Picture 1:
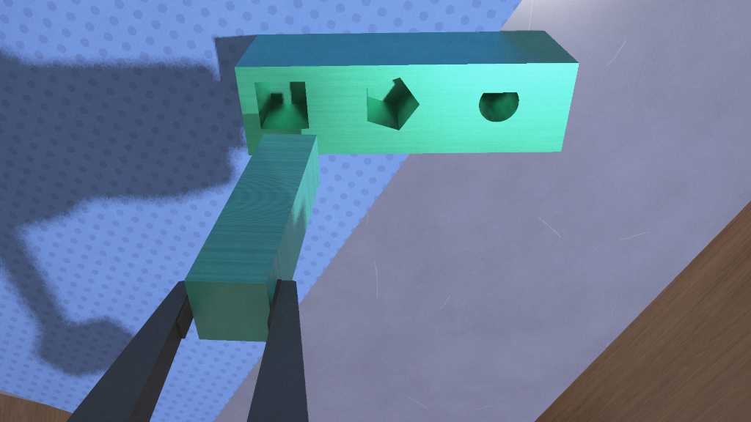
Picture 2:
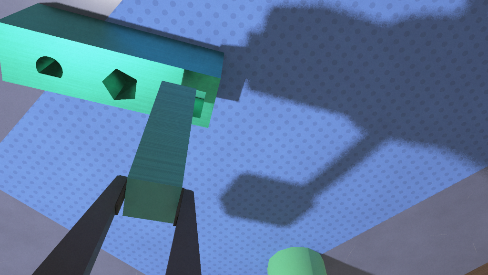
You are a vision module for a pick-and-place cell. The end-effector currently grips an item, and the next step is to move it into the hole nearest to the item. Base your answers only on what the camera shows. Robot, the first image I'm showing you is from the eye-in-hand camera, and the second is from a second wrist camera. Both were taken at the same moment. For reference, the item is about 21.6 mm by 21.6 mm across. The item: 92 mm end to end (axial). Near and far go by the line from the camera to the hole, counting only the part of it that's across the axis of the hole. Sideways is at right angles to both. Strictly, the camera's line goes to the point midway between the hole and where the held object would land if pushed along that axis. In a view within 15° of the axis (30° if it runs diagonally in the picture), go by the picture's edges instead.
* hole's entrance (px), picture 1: (282, 106)
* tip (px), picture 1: (292, 158)
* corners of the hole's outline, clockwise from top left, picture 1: (254, 82), (305, 81), (309, 128), (261, 129)
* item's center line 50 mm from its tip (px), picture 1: (265, 225)
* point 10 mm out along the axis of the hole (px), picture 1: (279, 114)
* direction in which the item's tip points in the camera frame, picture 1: [0.05, -0.55, 0.83]
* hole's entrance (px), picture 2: (188, 102)
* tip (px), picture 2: (176, 99)
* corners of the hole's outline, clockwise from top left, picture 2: (175, 84), (206, 92), (200, 118), (170, 111)
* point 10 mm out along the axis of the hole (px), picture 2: (186, 108)
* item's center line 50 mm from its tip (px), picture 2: (165, 144)
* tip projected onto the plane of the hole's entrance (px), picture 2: (182, 83)
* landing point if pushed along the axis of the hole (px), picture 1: (299, 133)
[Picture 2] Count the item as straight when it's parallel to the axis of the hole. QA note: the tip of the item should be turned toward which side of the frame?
Right
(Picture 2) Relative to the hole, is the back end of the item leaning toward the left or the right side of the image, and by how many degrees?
Toward the right side, 3 degrees
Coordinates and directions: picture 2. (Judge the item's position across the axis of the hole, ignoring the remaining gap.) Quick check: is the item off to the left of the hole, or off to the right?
It's off to the left.
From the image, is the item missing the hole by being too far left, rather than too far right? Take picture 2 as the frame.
Yes
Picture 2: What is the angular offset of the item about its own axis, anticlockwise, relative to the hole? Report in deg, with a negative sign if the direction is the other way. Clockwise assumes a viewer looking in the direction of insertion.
-1
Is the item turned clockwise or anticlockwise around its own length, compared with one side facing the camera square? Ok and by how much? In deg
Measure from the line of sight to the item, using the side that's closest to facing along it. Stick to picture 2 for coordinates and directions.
anticlockwise, 2 degrees
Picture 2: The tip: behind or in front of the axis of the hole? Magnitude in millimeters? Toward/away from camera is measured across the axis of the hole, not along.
in front, 12.2 mm
